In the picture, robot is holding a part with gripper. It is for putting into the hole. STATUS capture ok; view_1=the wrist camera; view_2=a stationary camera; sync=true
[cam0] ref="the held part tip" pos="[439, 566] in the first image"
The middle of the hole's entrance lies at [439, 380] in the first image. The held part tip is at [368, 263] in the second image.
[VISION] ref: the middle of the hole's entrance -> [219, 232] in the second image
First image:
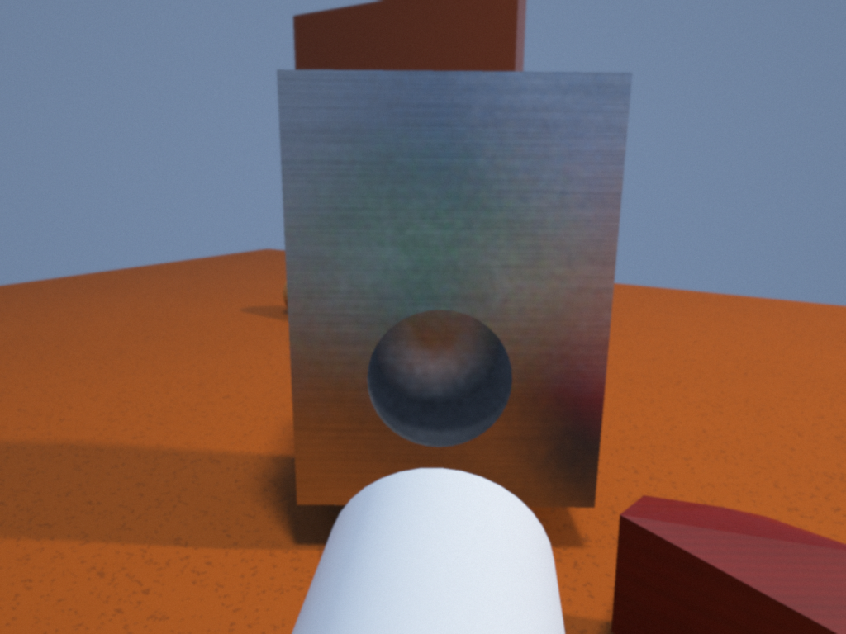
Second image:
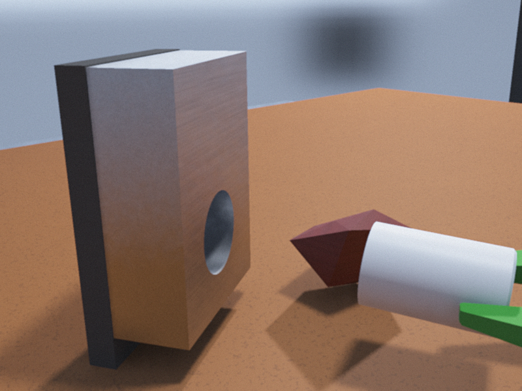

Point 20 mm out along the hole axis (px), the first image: [441, 415]
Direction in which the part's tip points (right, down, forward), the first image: [0.11, -0.31, 0.95]
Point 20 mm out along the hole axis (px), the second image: [269, 237]
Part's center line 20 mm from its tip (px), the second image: [424, 275]
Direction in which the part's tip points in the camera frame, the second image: [-0.92, -0.18, 0.34]
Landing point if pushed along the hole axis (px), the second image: [219, 246]
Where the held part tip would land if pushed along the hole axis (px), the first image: [433, 403]

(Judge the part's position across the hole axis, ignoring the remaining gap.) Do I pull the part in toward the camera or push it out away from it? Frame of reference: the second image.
Pull it in toward the camera, 1.1 mm.

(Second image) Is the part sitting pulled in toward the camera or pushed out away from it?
Pushed out away from the camera, 1.1 mm.

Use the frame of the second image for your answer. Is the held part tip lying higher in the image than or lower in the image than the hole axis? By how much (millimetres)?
5.8 mm lower

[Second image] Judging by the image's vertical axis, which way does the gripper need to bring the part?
Up

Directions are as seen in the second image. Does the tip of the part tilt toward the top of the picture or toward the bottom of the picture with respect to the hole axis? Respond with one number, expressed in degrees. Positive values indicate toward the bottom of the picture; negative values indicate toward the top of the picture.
-6

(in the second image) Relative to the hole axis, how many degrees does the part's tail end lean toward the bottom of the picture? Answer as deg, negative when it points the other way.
6

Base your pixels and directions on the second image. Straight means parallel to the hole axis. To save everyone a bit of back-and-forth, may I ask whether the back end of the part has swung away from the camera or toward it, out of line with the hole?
Toward
